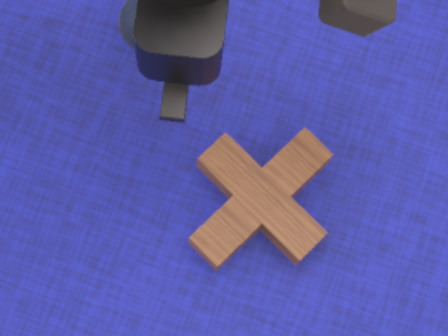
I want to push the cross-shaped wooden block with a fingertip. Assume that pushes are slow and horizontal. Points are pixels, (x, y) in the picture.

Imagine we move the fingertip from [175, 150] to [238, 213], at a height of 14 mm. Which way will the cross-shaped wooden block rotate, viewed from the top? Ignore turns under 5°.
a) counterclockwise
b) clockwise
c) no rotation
a
